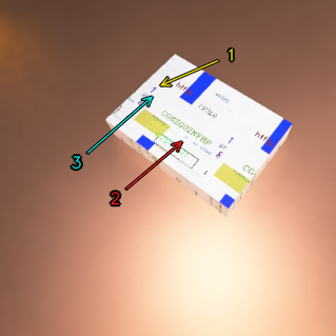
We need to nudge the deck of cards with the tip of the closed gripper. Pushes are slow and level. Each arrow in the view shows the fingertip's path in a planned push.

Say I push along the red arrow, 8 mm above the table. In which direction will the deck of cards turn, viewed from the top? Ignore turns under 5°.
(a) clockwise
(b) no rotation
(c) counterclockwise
b
